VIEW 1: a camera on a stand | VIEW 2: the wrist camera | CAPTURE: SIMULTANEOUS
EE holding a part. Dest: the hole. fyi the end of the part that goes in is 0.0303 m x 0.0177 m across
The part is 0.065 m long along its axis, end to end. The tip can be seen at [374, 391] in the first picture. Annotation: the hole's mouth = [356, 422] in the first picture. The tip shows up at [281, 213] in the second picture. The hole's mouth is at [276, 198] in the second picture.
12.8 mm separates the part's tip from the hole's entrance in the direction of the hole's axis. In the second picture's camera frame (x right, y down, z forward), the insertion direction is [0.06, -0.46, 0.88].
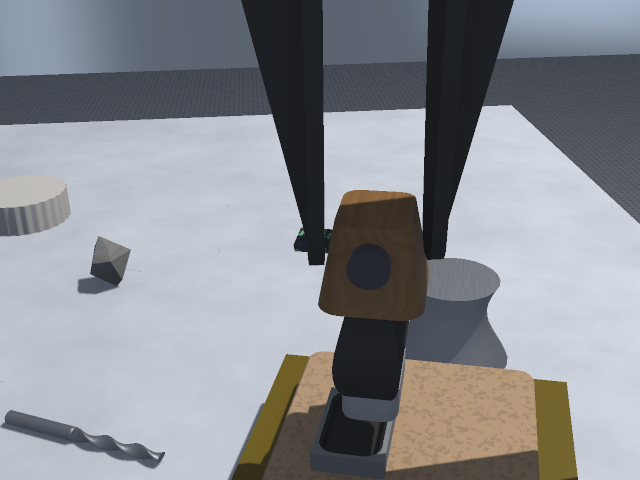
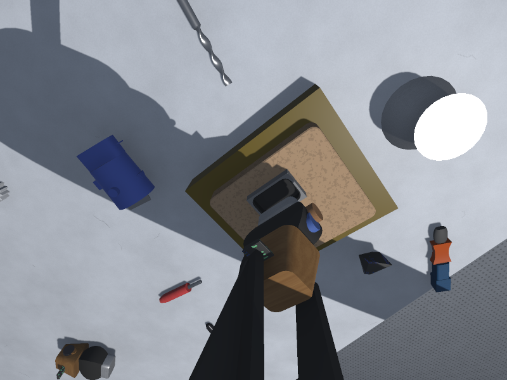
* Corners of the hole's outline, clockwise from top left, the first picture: [337, 391], [389, 397], [377, 456], [319, 449]
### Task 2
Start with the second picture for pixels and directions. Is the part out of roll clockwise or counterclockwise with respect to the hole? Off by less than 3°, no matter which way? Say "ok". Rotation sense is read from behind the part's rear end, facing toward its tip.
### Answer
ok
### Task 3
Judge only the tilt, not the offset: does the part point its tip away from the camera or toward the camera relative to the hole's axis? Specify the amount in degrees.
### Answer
2° toward
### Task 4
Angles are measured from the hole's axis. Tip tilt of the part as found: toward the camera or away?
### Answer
As found, the tip is tilted 2° toward the camera.
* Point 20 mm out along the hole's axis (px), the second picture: [276, 213]
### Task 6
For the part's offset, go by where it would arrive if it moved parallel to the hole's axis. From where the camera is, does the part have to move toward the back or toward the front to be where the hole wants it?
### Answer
front
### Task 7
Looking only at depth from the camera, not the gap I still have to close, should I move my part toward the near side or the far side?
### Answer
Toward the near side.
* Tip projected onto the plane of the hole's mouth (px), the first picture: [373, 423]
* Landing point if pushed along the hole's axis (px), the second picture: [281, 204]
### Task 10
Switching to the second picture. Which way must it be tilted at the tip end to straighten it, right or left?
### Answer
left
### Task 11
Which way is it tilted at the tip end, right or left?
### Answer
right
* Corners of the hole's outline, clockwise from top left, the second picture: [251, 201], [286, 177], [301, 196], [266, 218]
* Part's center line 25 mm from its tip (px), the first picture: [375, 326]
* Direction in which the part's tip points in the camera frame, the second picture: [0.09, -0.49, 0.87]
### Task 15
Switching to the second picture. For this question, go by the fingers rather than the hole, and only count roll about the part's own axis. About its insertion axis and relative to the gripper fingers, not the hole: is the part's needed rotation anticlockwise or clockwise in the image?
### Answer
anticlockwise
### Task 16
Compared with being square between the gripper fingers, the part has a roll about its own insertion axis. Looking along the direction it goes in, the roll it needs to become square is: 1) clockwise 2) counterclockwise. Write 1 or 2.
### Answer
2
